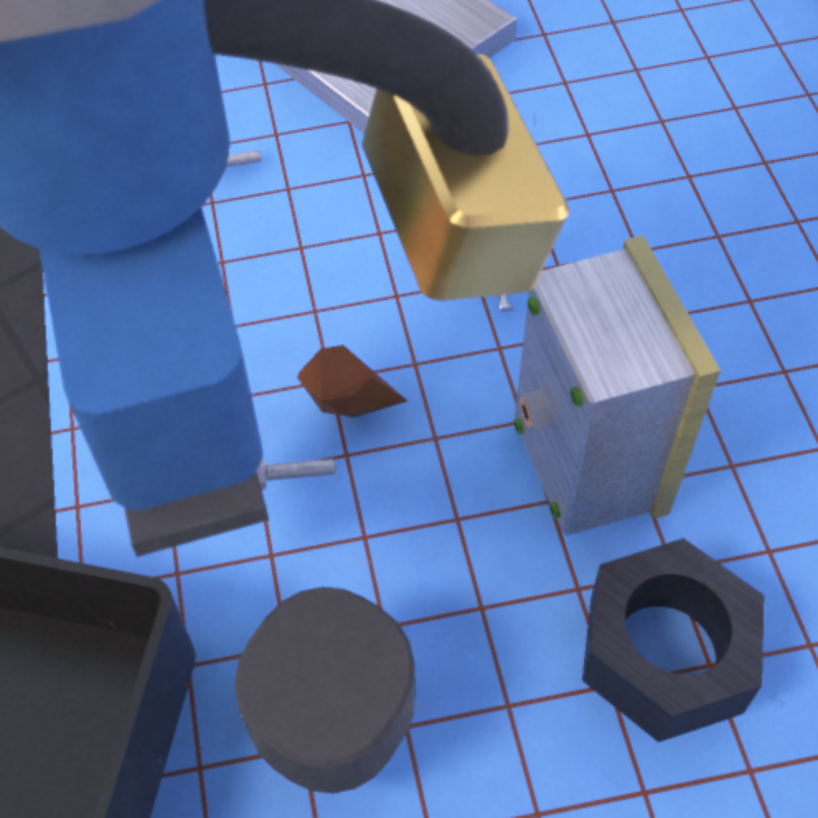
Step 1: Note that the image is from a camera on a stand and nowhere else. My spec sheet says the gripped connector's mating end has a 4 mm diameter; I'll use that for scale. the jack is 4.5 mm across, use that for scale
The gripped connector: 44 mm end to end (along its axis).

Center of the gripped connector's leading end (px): [335, 466]
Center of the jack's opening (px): [525, 412]
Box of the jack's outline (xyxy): [522, 403, 528, 420]
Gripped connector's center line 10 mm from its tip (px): [295, 470]
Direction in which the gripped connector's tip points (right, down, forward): [0.99, -0.07, 0.15]
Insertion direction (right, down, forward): [0.96, -0.25, 0.10]
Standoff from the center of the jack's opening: 50.3 mm
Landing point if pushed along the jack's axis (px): [526, 413]
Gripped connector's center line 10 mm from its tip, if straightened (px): [296, 477]
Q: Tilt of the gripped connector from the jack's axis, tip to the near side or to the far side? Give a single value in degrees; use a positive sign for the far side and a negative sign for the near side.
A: 5
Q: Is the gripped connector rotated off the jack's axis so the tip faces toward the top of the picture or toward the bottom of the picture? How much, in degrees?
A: Down, 10°
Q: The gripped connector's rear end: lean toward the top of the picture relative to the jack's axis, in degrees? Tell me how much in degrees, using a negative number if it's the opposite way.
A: 10
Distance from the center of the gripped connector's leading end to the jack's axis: 0.6 mm
